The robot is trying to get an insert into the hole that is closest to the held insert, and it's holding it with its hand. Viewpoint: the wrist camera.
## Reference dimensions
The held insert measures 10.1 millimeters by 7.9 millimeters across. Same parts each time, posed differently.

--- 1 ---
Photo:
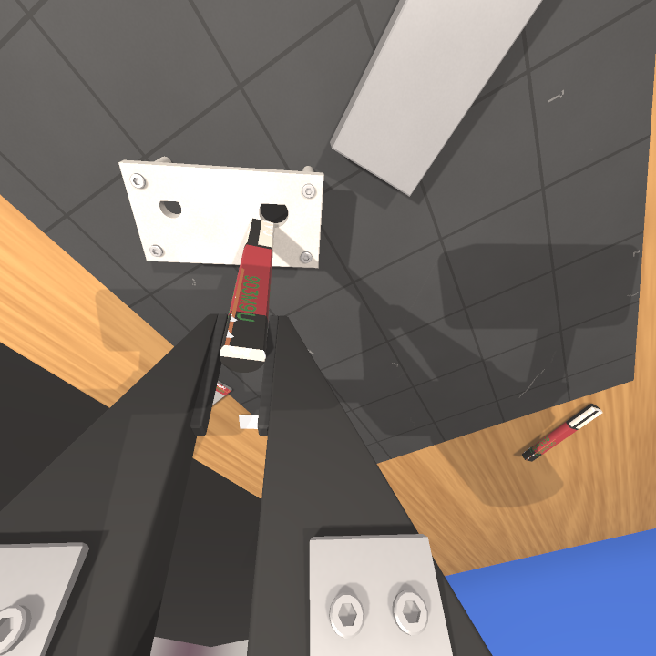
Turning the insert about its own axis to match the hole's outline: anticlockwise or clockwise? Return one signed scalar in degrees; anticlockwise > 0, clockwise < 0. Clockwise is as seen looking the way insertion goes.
10.9
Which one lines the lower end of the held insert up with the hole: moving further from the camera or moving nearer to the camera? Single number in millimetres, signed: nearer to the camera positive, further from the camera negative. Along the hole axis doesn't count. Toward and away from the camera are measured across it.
6.8
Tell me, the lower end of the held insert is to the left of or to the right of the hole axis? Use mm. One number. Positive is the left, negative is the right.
3.0
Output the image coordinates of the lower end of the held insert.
[262, 227]
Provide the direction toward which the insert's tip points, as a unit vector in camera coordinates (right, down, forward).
[-0.09, -0.62, 0.78]
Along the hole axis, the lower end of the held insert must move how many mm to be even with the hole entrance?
0.4 mm

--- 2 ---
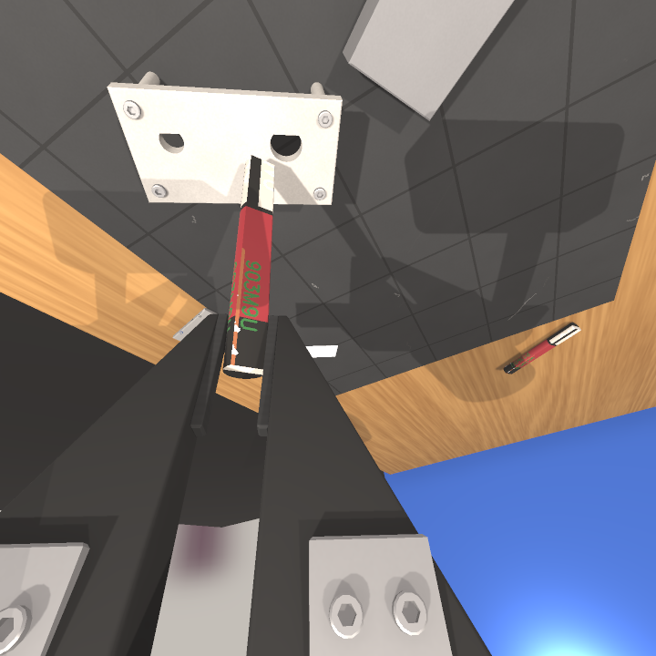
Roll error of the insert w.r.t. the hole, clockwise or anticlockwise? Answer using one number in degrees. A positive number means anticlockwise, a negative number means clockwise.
-23.6
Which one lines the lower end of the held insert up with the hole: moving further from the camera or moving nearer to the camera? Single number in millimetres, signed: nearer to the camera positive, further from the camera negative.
3.3
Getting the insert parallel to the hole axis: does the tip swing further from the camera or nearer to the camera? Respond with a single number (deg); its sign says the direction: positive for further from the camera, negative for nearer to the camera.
10.0
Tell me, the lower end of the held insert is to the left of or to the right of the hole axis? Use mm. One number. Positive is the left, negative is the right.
9.3
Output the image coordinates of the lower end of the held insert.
[260, 166]
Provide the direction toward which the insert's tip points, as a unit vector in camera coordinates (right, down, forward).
[-0.05, -0.88, 0.48]
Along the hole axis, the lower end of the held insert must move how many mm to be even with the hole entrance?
9.8 mm

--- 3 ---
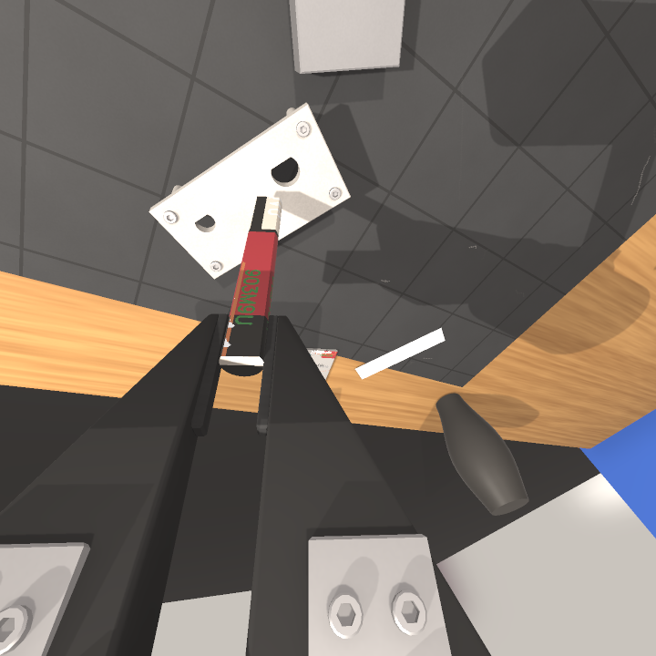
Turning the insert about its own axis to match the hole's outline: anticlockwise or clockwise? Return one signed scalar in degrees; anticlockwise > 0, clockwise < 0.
31.1
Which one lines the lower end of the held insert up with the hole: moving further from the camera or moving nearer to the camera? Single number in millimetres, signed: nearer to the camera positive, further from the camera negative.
6.1
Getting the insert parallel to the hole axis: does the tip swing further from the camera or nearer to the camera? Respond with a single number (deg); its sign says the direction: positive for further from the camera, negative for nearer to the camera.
3.8
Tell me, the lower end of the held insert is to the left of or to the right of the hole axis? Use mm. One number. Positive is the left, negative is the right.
9.8
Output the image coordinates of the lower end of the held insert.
[268, 203]
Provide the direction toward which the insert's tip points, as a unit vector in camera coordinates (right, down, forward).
[-0.03, -0.74, 0.67]
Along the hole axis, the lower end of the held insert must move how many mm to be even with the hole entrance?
10.9 mm

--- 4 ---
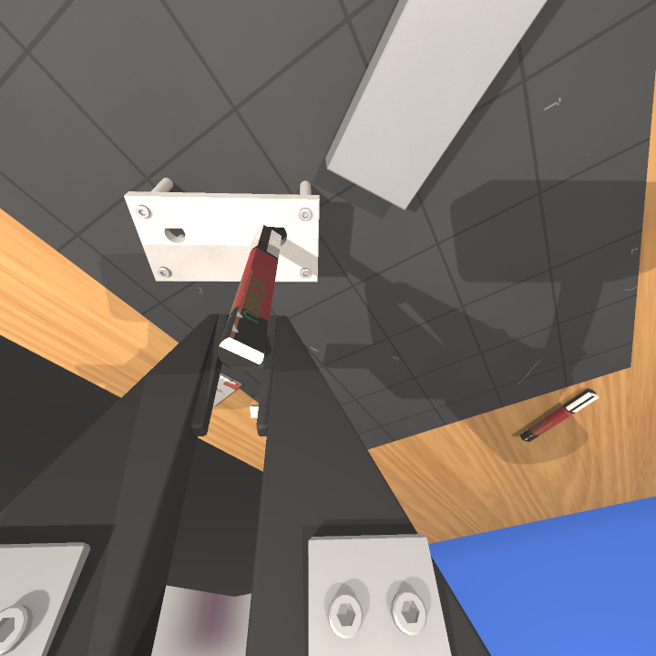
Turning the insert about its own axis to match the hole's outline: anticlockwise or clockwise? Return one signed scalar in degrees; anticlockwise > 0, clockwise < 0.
34.0
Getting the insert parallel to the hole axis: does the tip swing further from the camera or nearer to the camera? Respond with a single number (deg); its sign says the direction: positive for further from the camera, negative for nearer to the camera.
-7.4
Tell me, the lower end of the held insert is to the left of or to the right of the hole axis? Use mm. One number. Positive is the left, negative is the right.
1.4
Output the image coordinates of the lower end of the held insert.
[269, 236]
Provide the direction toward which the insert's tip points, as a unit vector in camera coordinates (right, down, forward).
[-0.06, -0.58, 0.82]
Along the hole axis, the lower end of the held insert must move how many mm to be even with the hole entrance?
0.7 mm

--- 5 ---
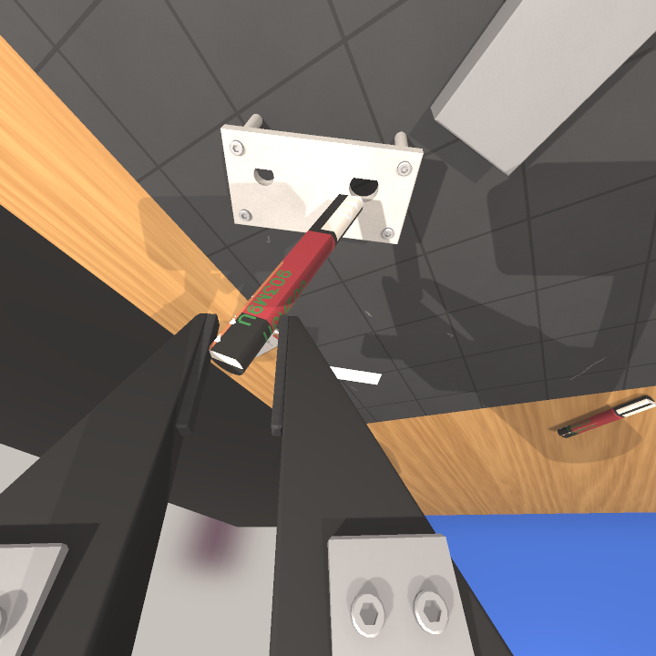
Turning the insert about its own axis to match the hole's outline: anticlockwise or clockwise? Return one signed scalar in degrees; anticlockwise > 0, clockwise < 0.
-10.3
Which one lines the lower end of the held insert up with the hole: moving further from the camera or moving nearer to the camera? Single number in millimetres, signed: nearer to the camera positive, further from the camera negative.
-0.5
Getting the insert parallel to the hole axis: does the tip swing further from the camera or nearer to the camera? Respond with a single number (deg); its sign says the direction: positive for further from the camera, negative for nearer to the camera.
2.9
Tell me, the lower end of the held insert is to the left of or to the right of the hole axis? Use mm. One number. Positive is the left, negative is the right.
4.6
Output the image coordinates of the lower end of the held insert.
[350, 202]
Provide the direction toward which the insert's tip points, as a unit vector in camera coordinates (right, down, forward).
[0.43, -0.71, 0.56]
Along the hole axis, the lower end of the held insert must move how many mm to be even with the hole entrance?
12.9 mm

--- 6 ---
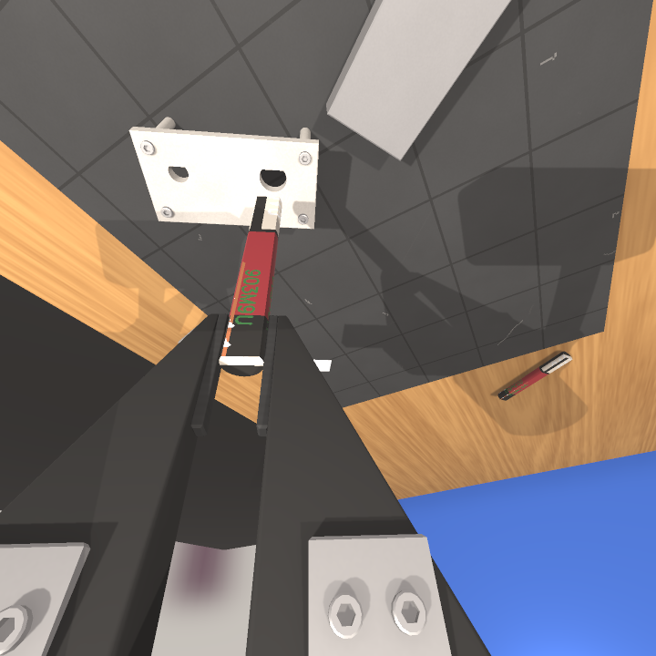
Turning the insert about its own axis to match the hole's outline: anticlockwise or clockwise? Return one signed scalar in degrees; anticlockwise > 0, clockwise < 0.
0.0
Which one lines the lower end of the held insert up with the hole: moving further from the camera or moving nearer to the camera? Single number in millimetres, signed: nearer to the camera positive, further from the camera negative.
0.0
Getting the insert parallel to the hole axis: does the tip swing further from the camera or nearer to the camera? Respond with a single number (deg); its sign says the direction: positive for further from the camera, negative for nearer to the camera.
0.0
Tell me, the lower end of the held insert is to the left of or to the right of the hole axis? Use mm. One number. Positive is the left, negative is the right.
0.0
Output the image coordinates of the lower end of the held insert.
[268, 203]
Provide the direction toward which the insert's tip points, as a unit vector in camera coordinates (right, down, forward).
[-0.03, -0.74, 0.67]
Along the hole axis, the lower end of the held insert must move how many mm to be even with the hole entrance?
22.3 mm

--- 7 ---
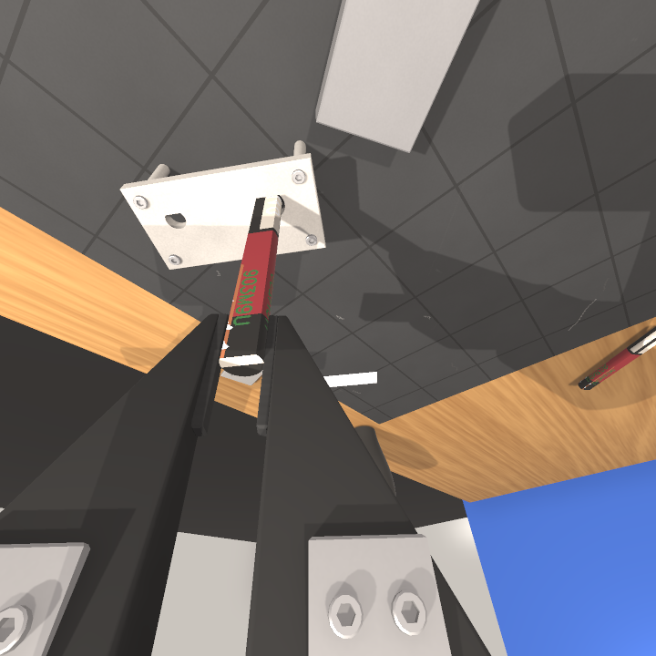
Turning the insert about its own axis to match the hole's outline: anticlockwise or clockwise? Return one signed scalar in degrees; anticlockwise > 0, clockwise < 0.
0.5
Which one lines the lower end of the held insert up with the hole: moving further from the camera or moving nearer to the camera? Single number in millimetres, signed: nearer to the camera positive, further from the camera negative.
-2.2
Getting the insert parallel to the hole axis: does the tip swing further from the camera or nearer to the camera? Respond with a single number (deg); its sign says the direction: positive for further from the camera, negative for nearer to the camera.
0.0
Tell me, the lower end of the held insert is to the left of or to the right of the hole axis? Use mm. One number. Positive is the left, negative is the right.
0.7
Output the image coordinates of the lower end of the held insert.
[268, 203]
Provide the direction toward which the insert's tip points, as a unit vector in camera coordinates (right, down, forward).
[-0.03, -0.74, 0.67]
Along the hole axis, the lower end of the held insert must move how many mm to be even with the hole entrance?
3.5 mm

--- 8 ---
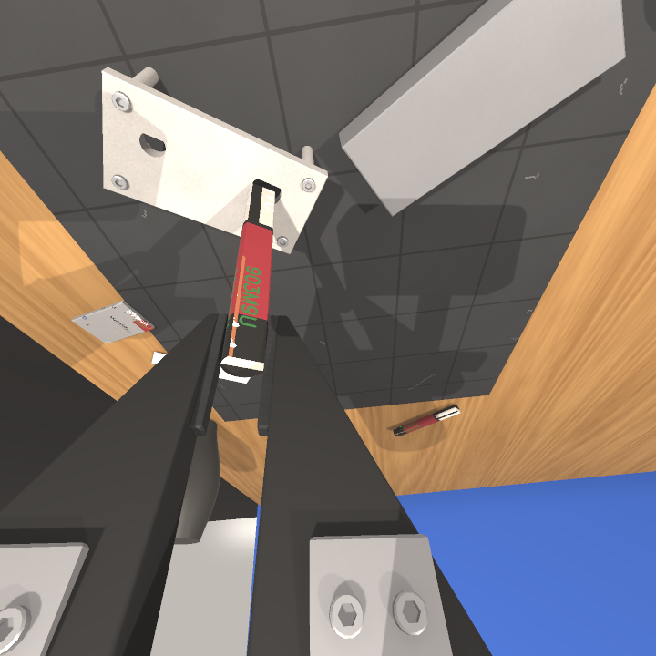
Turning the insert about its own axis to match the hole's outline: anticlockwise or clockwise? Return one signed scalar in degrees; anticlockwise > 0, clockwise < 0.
-0.6
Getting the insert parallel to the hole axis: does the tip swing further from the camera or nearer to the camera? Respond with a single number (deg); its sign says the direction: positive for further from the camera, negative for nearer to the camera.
1.6
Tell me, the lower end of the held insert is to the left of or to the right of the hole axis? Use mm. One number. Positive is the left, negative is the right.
1.4
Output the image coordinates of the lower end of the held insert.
[261, 194]
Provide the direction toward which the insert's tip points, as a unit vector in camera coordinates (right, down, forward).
[-0.07, -0.78, 0.62]
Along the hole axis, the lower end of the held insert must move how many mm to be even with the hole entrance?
1.9 mm
